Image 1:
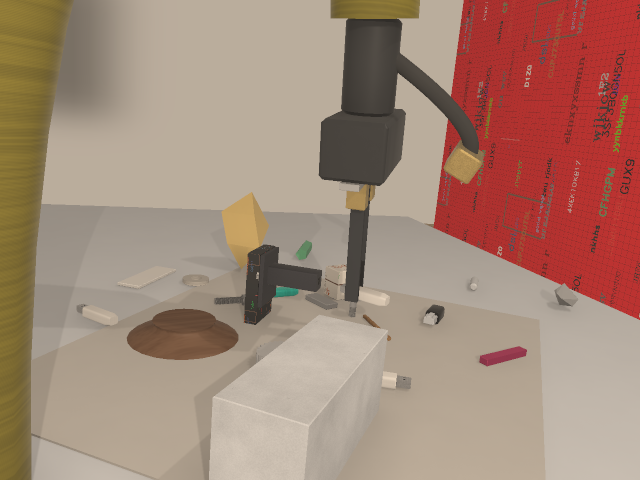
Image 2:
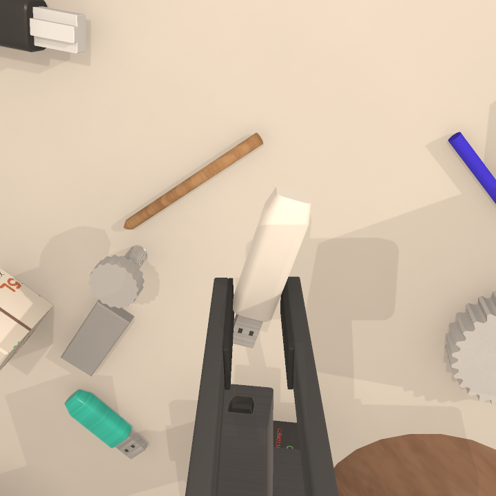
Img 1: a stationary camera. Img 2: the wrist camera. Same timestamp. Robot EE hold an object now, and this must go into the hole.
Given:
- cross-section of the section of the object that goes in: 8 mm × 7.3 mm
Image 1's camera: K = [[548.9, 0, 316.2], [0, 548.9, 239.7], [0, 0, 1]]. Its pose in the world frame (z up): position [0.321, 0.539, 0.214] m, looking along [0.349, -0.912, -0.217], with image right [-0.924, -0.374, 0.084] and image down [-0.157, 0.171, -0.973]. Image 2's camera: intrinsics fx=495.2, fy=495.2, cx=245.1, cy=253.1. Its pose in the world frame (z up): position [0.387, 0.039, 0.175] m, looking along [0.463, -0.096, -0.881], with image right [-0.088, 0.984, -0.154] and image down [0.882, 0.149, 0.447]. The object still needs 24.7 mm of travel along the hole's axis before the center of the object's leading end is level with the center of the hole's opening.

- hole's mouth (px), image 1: (319, 280)
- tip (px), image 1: (341, 287)
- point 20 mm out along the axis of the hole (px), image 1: (337, 284)
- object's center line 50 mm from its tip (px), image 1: (385, 300)
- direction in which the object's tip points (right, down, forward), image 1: [-0.83, -0.20, 0.52]
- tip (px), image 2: (240, 338)
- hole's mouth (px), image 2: (241, 404)
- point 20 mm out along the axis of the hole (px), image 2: (240, 357)
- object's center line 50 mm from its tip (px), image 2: (291, 200)
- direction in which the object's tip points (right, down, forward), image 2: [-0.28, 0.84, 0.46]
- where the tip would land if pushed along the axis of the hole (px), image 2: (242, 397)
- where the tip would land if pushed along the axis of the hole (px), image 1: (318, 284)
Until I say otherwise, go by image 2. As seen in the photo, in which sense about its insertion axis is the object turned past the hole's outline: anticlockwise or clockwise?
anticlockwise
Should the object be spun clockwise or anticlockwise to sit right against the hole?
clockwise
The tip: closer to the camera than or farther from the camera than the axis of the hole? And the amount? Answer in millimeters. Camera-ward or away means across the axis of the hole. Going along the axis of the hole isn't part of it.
farther, 3 mm
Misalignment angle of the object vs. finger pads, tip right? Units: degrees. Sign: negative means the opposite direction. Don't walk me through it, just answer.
-18
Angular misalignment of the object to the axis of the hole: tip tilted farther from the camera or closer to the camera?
farther
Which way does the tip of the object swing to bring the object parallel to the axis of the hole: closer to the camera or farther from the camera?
closer
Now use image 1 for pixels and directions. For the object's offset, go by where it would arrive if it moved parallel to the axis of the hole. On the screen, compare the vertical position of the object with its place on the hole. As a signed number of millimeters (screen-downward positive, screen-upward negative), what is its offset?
+3 mm
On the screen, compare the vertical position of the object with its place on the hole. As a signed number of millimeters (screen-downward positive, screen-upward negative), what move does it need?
-3 mm
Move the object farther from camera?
No
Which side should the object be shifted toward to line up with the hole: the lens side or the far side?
the lens side
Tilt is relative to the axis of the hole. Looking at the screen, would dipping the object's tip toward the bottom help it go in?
Yes
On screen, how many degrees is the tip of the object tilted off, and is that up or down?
6°, up
